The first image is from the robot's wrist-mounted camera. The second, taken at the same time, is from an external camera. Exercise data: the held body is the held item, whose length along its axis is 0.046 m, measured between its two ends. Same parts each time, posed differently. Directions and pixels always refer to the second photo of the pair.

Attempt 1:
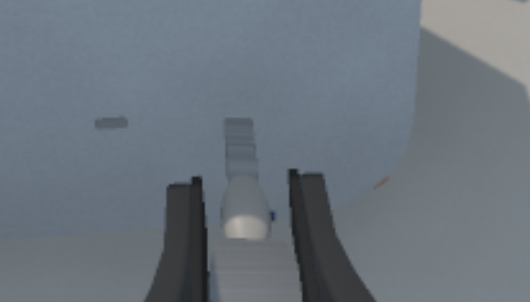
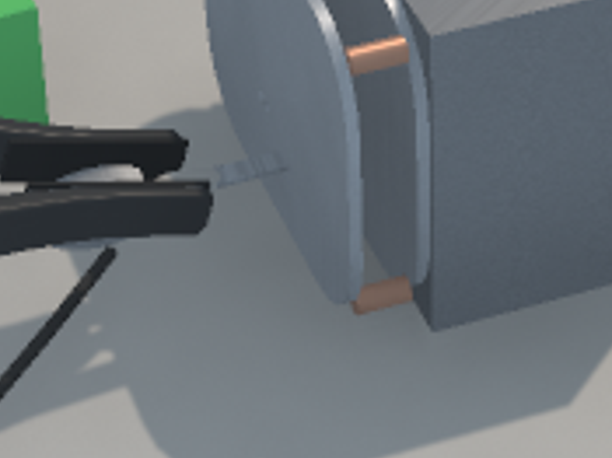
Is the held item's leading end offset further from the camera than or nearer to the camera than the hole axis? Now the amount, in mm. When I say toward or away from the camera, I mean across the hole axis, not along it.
nearer, 15.1 mm
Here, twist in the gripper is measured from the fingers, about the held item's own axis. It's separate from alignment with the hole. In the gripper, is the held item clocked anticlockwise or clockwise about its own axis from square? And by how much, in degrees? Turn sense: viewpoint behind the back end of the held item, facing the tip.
clockwise, 9°
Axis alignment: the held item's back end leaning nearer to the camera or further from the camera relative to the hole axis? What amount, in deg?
0°
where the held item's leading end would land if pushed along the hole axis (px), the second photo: x=298, y=157

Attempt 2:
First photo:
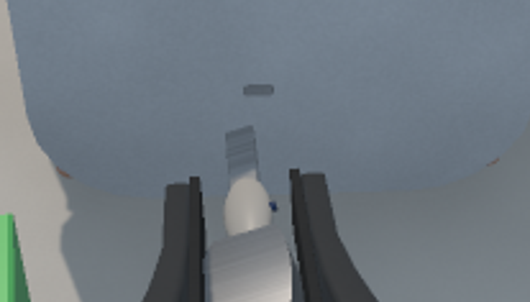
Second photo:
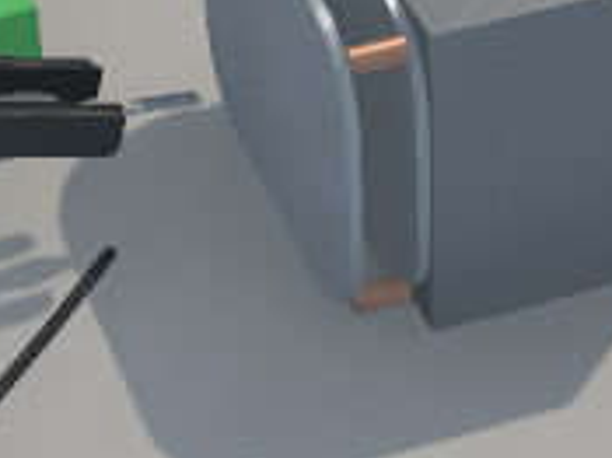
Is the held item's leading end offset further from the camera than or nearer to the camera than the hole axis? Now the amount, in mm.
further, 1.6 mm
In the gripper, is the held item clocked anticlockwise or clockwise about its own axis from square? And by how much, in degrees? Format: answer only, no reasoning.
anticlockwise, 15°
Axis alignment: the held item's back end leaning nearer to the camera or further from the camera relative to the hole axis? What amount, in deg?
nearer, 4°
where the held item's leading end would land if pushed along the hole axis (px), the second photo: x=258, y=82

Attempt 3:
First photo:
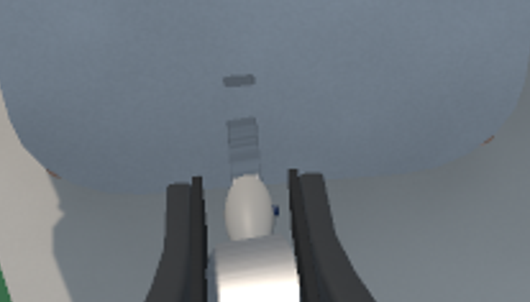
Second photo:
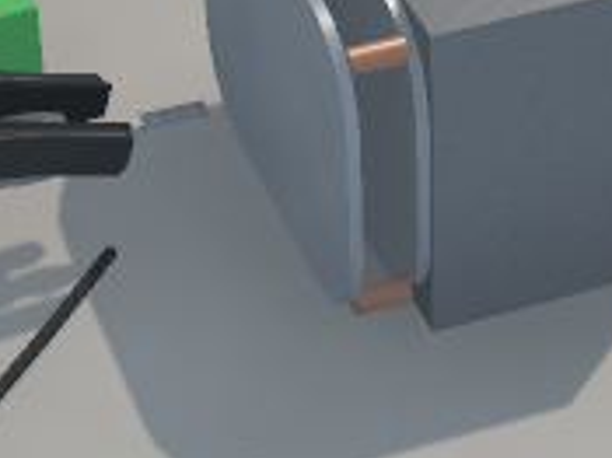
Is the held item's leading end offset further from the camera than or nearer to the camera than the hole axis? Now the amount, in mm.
nearer, 1.0 mm
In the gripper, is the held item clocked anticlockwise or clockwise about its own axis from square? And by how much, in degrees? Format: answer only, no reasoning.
anticlockwise, 7°
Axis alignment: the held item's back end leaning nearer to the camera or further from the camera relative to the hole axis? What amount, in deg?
nearer, 1°
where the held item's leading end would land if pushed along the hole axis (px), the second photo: x=264, y=94
